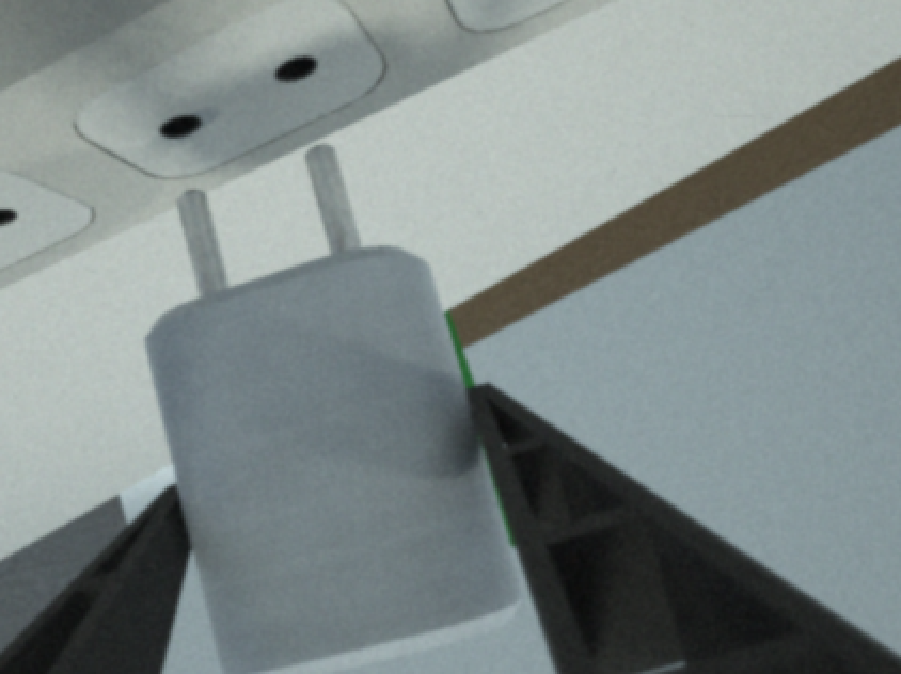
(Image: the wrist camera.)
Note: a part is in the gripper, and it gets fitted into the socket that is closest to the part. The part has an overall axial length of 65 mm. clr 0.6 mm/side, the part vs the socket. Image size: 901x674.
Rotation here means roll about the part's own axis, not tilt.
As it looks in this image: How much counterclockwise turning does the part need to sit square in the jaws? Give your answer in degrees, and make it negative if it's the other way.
-4
